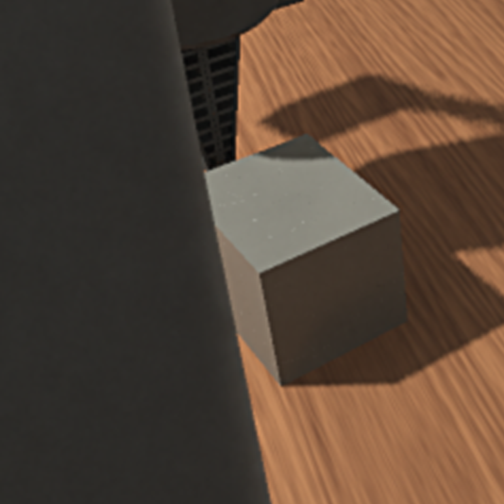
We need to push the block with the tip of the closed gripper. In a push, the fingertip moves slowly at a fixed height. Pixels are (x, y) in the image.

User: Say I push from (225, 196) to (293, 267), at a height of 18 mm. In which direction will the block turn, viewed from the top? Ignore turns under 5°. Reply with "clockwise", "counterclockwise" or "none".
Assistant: none
